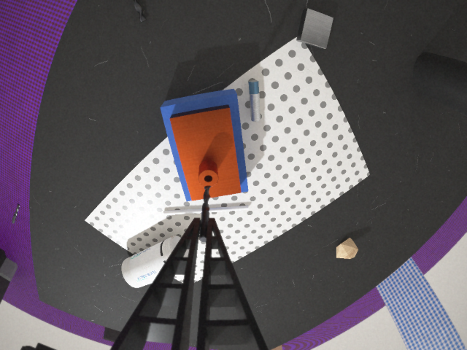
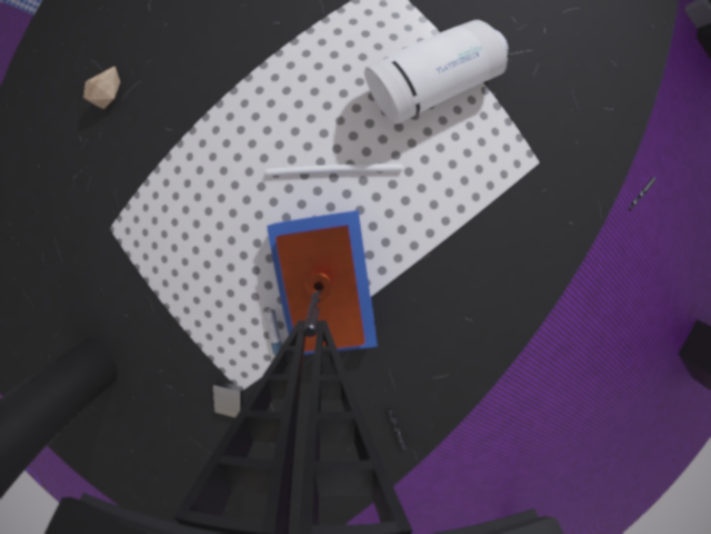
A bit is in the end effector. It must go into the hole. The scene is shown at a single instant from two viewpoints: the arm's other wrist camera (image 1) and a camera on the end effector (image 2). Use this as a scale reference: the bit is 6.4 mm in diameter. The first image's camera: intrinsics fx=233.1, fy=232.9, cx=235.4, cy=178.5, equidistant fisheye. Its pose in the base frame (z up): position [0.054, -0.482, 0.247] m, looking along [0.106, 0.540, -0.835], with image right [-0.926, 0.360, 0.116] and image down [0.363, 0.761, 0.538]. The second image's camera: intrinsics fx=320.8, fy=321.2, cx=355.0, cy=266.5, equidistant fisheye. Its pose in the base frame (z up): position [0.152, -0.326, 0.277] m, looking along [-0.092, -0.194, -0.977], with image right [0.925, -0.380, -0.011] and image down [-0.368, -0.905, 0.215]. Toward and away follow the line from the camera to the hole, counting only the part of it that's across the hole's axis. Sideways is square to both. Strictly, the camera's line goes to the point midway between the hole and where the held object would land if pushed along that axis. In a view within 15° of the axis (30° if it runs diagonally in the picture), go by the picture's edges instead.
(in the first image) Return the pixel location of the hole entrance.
(208, 178)
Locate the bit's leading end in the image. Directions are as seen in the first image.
(207, 186)
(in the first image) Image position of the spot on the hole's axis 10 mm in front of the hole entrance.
(208, 184)
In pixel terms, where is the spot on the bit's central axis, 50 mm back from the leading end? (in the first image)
(204, 225)
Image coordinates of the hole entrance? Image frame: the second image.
(318, 286)
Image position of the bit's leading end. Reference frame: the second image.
(317, 293)
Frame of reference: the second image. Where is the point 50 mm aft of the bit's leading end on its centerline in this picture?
(311, 321)
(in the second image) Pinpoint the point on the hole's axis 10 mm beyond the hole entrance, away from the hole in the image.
(316, 290)
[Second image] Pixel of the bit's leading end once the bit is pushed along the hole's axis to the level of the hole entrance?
(319, 287)
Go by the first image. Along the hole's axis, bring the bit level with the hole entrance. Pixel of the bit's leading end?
(207, 178)
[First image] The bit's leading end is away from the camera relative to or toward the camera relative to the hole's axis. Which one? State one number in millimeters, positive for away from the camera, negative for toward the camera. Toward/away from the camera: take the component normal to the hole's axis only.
0
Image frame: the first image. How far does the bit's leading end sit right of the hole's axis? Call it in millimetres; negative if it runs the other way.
-1
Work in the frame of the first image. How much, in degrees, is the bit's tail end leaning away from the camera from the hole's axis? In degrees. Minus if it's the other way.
0
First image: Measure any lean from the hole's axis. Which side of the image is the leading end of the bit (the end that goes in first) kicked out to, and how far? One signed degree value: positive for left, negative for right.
-4°
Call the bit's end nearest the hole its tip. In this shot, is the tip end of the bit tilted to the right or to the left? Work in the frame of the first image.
It's tilted to the right.
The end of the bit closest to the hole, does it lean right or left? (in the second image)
It leans left.
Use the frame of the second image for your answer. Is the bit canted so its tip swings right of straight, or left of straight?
Left
